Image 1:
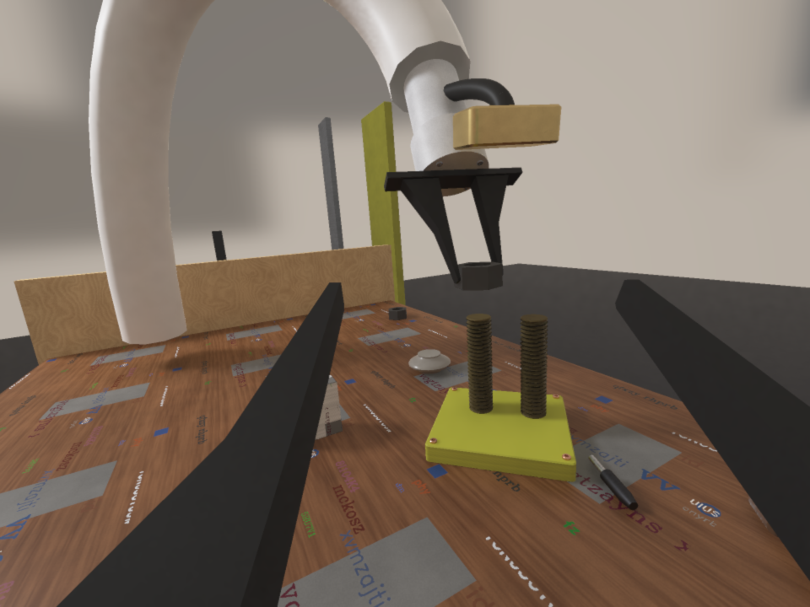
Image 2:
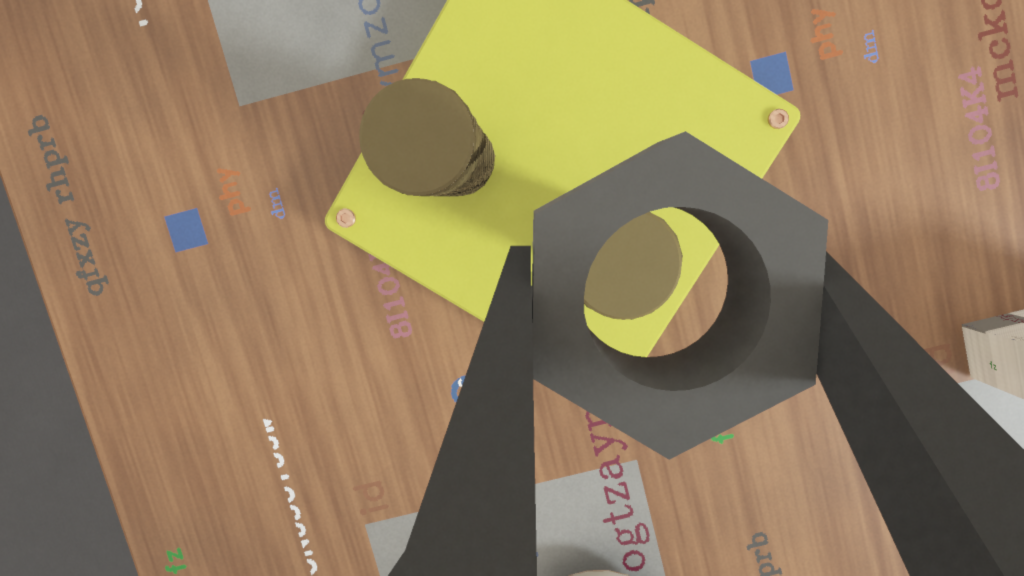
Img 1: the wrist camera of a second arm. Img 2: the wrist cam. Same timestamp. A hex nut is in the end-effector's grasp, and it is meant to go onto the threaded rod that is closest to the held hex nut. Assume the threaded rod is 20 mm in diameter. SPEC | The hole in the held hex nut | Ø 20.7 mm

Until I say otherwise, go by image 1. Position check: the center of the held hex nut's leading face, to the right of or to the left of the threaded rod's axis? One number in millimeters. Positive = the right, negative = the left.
0
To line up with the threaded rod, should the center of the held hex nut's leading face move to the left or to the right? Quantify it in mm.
0 mm
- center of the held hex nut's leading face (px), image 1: (477, 286)
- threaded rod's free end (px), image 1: (478, 316)
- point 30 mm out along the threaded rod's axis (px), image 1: (477, 278)
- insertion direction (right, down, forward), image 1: [0.07, 0.97, 0.21]
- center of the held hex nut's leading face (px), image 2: (650, 281)
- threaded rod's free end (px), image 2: (625, 264)
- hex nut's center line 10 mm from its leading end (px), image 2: (664, 291)
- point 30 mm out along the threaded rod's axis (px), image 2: (658, 287)
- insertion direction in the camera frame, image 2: [0.02, -0.13, 0.99]
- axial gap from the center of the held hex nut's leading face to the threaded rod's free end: 24 mm
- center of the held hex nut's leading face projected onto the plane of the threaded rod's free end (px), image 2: (625, 264)
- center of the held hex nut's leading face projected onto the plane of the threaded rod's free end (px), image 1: (478, 316)
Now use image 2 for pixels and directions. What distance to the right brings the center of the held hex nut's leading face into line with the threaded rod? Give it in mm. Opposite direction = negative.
0
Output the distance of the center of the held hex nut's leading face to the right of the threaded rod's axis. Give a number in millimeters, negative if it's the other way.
0
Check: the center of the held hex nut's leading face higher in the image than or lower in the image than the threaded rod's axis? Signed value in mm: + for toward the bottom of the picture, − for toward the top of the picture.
0
